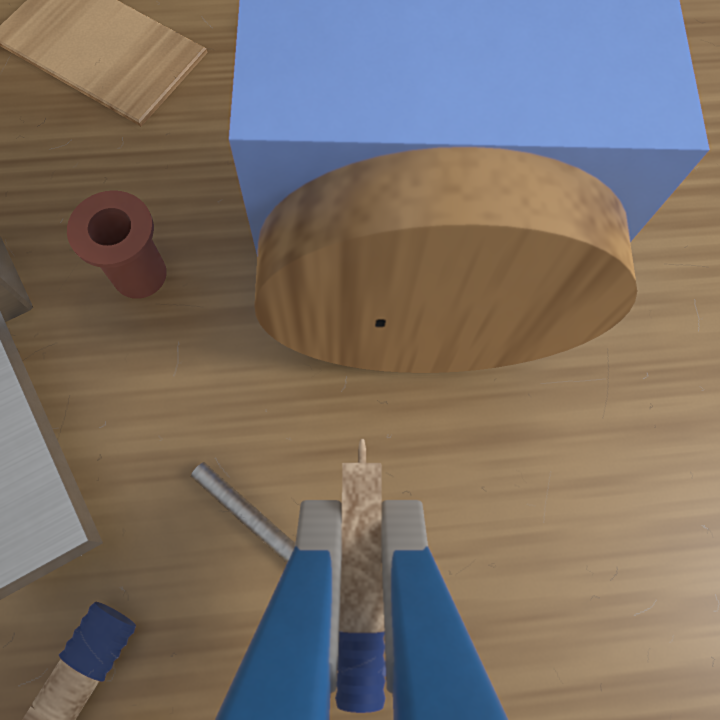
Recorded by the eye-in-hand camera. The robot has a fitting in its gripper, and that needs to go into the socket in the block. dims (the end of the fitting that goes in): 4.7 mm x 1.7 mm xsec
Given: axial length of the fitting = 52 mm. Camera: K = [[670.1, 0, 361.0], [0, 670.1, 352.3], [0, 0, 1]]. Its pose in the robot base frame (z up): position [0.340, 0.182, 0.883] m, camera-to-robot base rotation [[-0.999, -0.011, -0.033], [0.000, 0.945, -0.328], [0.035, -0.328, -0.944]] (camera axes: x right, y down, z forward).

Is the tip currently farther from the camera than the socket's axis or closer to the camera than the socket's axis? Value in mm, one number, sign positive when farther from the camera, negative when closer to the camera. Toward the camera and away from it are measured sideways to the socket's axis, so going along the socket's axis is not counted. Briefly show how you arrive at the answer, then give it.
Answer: Tip at x=362, y=440, socket at x=380, y=323
Gap along the axis ≈ 26.9 mm
Pushed straight in, it lands at x=362, y=324
Its miss has a component of 0.6 px farther from the camera
Scale that way ≈ 1.62 px/mm
Offset = 0.6 / 1.62 = 0.4 mm
=> 0.4

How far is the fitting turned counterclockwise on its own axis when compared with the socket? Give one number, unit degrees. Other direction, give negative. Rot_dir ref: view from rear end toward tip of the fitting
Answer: 2

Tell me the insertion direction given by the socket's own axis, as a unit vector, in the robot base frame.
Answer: [0.00, -1.00, 0.00]

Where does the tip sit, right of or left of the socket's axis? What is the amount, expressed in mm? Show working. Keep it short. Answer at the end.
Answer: Tip at x=362, y=440, socket at x=380, y=323
Gap along the axis ≈ 26.9 mm
Pushed straight in, it lands at x=362, y=324
Its miss has a component of 18.3 px left
Scale that way ≈ 4.38 px/mm
Offset = 18.3 / 4.38 = 4.2 mm
=> left, 4.2 mm

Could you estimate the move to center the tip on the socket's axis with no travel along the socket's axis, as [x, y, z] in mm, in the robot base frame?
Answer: [-4.2, 0.0, 0.6]

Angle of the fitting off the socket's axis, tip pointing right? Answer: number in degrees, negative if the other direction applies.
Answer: 0

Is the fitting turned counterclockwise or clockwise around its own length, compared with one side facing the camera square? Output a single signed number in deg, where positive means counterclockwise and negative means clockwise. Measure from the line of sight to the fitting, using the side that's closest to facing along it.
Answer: 0
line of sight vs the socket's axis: 68°
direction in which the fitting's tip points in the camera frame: [0.01, -0.95, 0.31]
